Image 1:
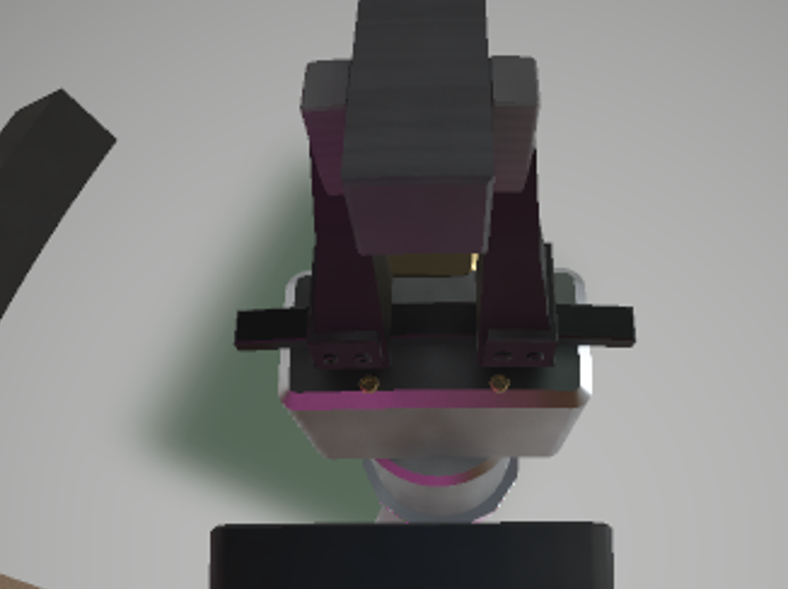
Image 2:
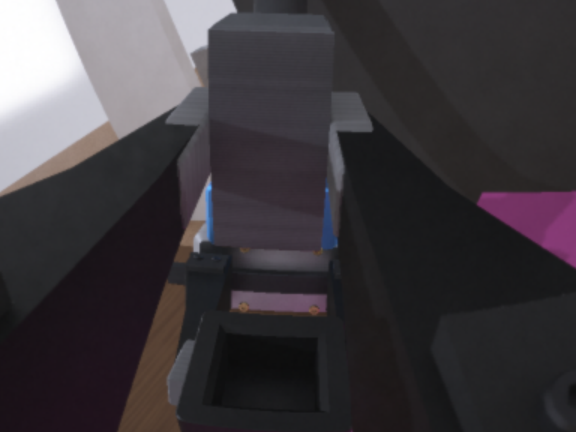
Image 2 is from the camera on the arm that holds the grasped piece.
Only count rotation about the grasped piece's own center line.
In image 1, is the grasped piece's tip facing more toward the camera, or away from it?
toward
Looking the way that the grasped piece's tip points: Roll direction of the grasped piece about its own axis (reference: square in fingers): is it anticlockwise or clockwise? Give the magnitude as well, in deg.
0°
